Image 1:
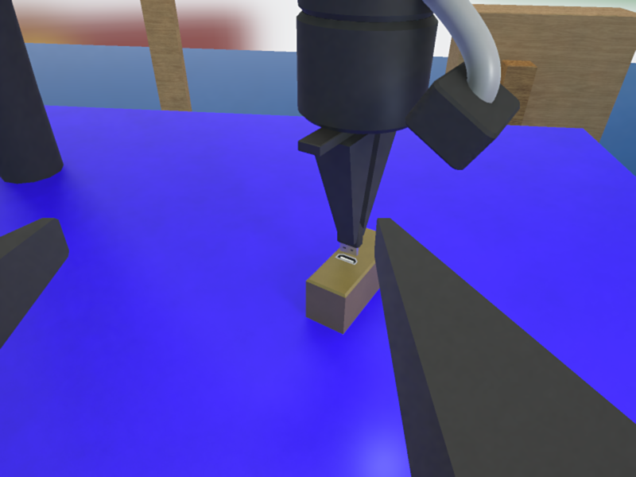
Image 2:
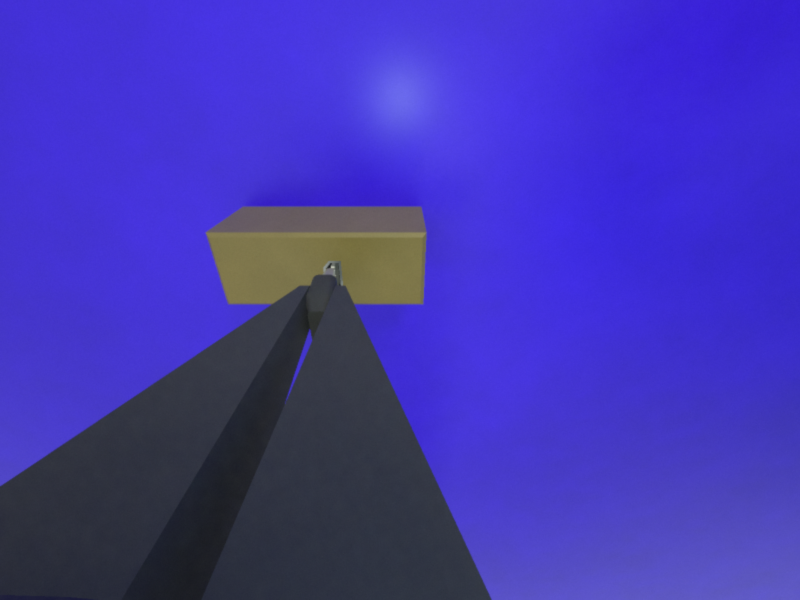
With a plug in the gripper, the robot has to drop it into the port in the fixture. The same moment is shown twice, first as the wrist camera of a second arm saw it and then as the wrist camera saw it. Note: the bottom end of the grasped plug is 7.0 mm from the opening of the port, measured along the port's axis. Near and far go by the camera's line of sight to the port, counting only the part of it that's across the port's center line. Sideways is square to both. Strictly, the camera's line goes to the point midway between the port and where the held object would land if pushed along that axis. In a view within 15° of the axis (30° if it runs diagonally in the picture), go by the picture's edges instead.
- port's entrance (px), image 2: [333, 279]
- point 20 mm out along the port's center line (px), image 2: [324, 306]
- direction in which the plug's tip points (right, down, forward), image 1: [0.03, 0.80, 0.60]
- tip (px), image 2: [330, 284]
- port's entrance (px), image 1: [347, 258]

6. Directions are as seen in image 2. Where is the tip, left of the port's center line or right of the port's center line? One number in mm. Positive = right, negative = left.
-0.6

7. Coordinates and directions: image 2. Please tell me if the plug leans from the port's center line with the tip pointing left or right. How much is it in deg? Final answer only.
left, 3°

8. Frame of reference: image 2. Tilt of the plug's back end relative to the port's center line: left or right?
right
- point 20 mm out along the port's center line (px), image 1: [348, 236]
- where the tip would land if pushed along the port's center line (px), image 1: [349, 259]
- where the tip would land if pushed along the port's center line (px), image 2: [333, 276]
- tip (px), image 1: [349, 251]

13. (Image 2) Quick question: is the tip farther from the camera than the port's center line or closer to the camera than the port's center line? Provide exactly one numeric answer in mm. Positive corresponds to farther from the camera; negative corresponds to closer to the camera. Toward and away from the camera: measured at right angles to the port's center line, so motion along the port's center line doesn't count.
-1.6
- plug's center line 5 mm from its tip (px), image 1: [349, 246]
